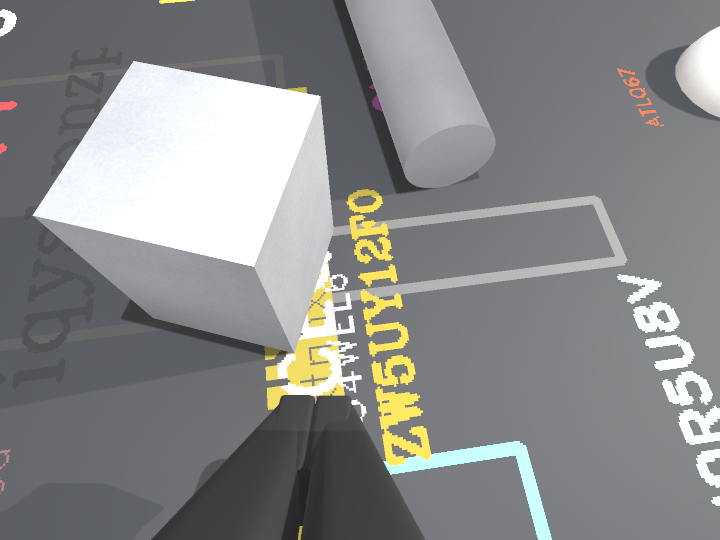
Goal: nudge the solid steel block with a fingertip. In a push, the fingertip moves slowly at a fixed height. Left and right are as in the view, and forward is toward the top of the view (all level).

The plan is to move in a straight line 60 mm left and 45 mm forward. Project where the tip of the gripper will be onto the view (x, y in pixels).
[102, 246]

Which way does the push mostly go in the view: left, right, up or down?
left

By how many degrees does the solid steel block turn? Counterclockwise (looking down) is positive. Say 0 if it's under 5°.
-18

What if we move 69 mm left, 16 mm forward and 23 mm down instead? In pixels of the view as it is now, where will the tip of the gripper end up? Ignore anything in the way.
[83, 373]
